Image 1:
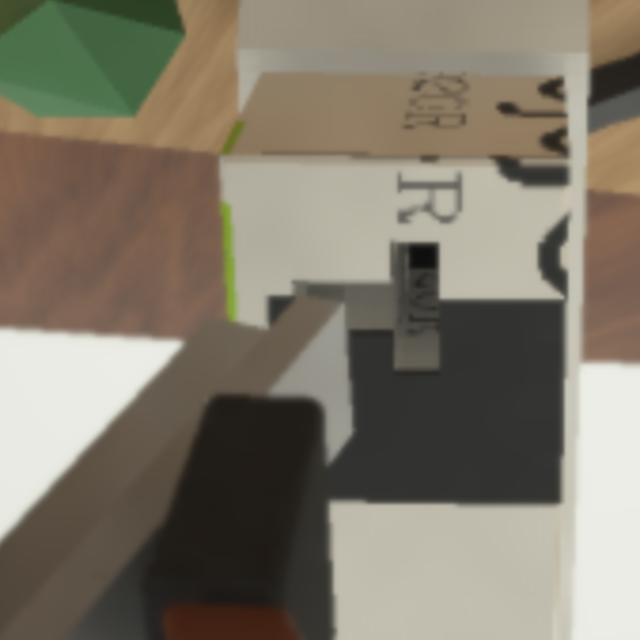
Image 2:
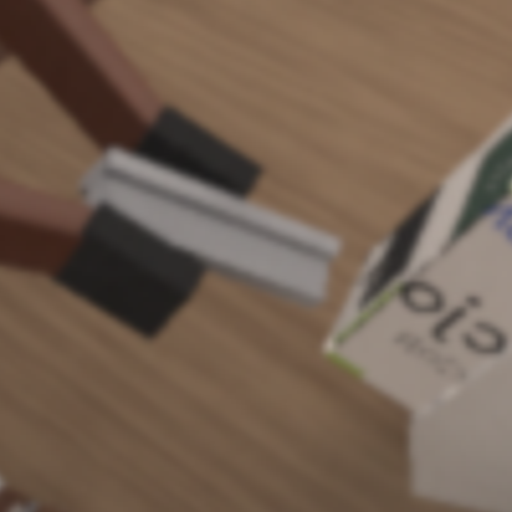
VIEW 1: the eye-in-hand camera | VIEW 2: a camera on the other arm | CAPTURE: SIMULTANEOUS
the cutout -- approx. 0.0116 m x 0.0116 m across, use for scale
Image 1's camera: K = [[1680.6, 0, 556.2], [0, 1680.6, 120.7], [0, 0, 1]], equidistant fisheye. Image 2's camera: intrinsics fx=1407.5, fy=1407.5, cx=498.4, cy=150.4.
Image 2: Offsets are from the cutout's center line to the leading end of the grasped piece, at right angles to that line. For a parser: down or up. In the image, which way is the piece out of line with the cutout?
down
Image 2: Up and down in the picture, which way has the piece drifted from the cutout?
Down
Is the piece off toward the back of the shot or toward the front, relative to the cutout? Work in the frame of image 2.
Toward the front
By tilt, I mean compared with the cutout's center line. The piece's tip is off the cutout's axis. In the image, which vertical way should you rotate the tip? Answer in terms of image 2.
Down
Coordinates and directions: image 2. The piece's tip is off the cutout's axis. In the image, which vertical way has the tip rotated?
Up
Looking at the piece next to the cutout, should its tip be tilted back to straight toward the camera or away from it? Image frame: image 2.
Its tip should be tilted back toward the camera.
